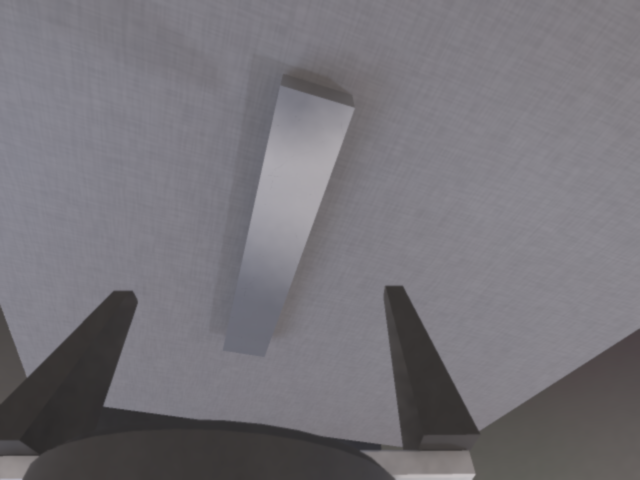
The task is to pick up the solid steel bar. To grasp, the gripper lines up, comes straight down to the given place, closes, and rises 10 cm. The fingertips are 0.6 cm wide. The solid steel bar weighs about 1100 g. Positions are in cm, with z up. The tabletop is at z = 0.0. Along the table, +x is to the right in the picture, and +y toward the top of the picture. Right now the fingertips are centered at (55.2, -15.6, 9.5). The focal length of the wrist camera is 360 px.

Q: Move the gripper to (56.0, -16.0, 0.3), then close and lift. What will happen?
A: It swings in the fingers, since they grip too far from its center of mass.

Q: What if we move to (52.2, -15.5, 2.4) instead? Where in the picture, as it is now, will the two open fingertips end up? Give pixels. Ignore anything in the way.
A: (128, 189) and (308, 185)

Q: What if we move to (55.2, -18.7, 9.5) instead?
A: (158, 340) and (375, 337)
